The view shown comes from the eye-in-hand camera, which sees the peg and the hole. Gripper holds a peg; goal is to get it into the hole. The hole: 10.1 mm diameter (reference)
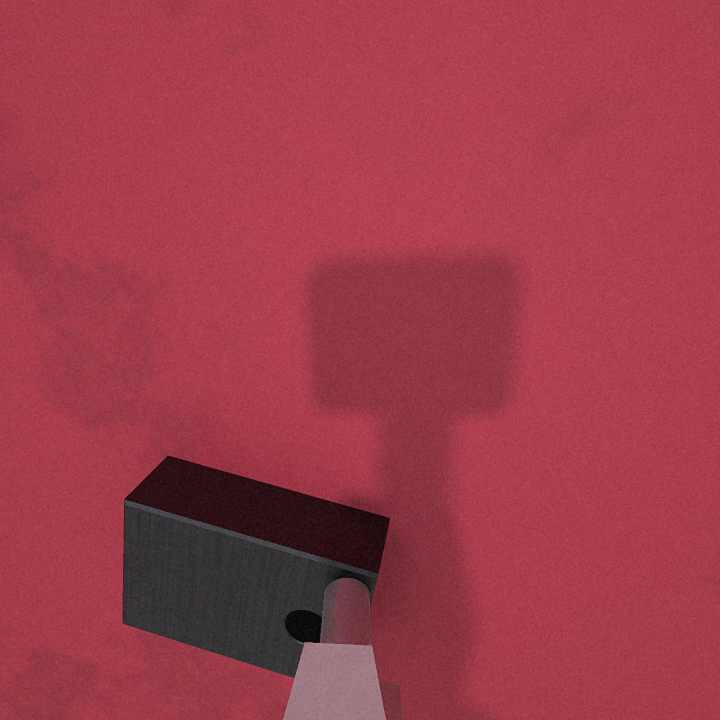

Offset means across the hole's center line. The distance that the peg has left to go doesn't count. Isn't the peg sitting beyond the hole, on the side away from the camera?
No
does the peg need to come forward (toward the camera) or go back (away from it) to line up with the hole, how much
back, 14 mm
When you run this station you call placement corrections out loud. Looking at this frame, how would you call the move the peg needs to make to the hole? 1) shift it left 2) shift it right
1
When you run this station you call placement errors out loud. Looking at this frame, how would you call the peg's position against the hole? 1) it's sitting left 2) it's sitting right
2
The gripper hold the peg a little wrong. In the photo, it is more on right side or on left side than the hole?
Right side
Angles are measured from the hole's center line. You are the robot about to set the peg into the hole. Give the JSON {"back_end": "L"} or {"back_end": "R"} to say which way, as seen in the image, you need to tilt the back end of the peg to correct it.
{"back_end": "L"}
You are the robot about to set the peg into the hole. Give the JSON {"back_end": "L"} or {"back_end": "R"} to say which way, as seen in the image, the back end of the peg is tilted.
{"back_end": "R"}
